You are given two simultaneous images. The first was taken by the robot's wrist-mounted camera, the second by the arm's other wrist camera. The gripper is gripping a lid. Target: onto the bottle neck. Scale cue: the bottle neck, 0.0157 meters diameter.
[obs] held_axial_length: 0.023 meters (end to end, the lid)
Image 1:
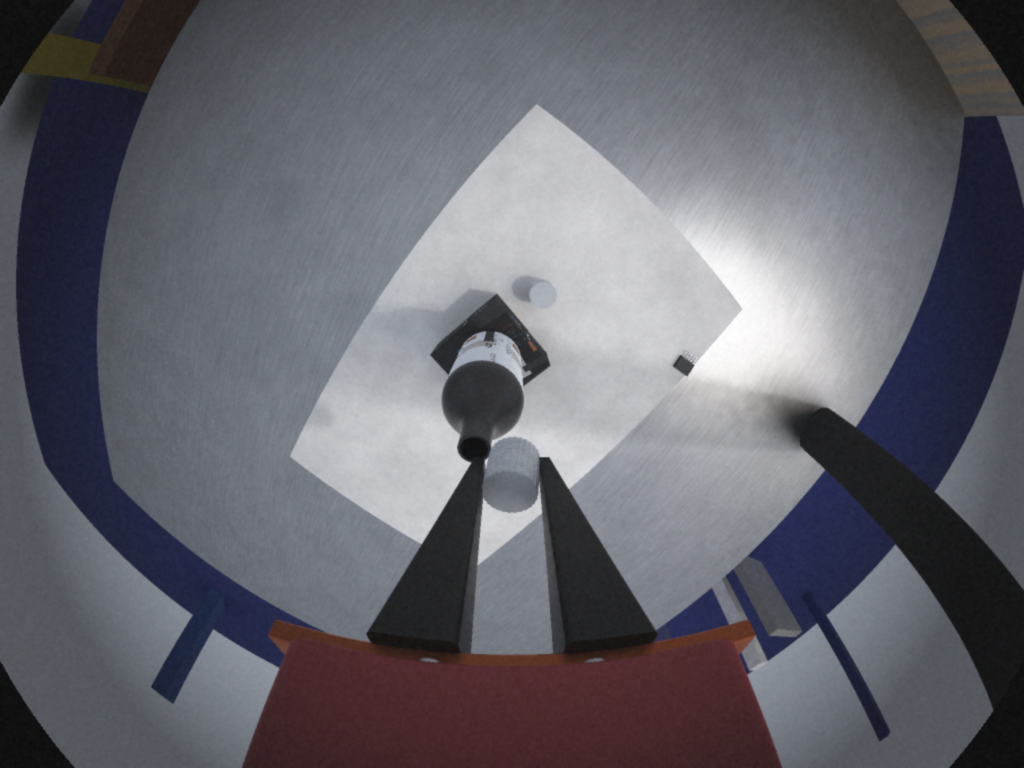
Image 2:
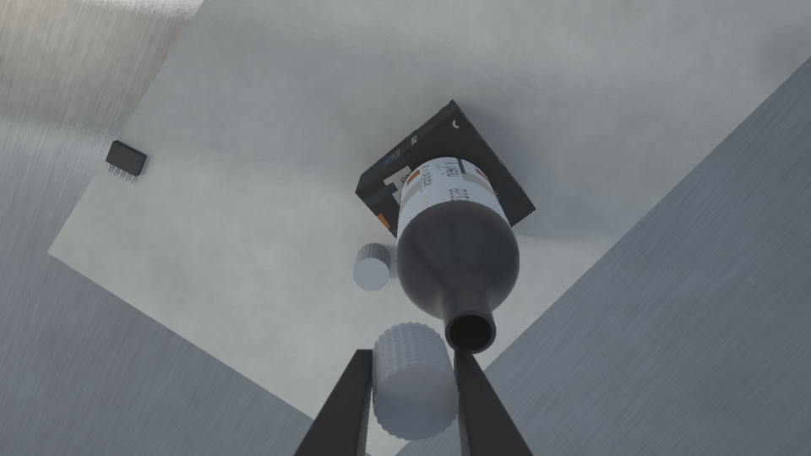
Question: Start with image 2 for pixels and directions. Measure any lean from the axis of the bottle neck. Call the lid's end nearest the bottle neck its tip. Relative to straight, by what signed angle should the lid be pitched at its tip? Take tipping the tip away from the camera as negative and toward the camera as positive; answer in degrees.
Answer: +2.9°
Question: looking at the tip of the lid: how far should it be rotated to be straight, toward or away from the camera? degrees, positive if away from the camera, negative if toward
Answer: -2.9°
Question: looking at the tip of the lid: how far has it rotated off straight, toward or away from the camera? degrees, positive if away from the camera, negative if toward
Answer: +2.9°
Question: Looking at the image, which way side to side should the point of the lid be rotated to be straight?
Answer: Right
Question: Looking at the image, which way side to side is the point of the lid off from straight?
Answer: Left
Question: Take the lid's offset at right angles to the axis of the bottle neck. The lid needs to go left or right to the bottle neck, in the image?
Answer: Right
